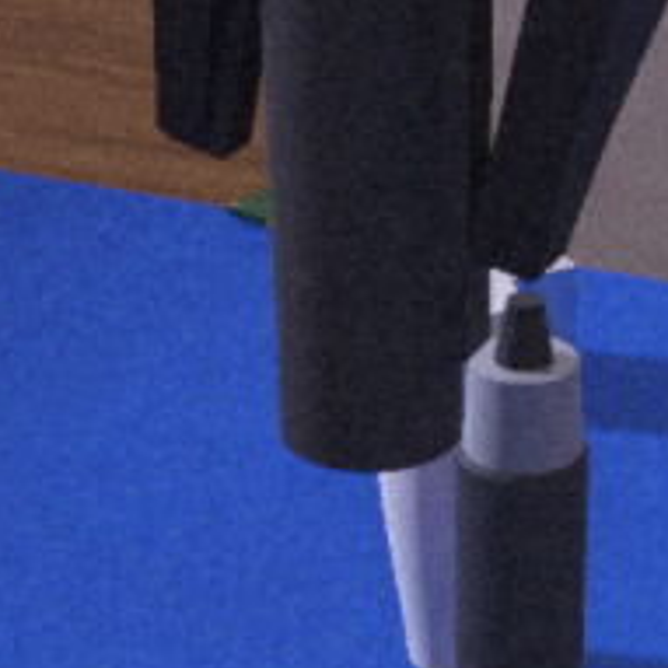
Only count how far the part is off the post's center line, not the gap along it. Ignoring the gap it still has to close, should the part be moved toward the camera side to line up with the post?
No

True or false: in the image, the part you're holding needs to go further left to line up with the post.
False

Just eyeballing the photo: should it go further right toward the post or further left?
It should go further right.

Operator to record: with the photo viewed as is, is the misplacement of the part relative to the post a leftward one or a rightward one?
Leftward
